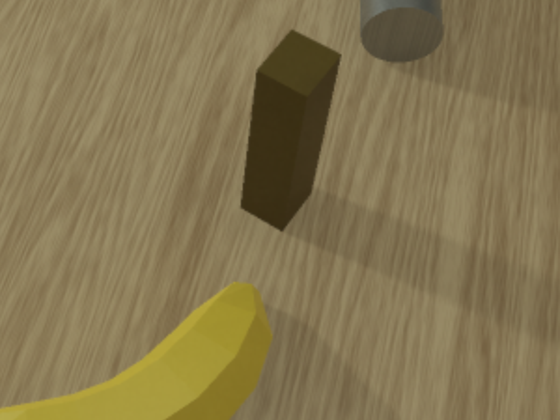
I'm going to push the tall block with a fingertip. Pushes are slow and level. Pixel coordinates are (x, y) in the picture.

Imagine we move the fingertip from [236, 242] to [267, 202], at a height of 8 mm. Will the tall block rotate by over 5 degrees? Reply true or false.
false

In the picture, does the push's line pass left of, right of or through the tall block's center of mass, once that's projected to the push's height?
Through it

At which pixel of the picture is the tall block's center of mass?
[286, 137]
